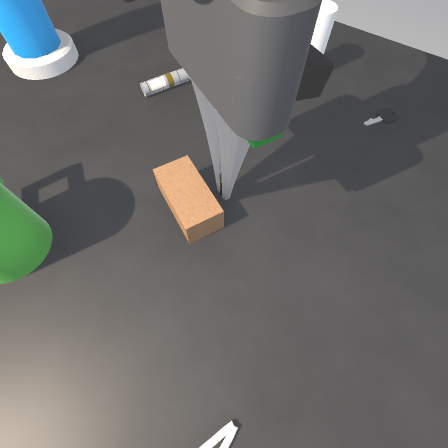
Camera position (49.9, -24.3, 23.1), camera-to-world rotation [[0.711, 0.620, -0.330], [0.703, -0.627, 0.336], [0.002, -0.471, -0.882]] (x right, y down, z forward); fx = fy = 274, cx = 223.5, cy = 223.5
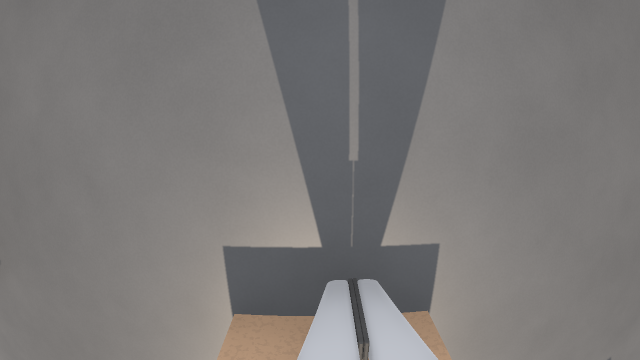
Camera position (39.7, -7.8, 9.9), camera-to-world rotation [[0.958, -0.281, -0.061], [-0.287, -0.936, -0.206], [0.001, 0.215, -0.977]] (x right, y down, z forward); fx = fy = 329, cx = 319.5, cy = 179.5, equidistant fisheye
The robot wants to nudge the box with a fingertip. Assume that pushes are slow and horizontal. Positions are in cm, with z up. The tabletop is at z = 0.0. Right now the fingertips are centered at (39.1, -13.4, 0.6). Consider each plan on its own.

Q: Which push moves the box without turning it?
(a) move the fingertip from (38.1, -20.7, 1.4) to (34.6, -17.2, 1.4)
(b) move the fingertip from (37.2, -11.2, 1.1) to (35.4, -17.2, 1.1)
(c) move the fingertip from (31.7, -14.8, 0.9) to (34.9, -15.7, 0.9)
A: (c)
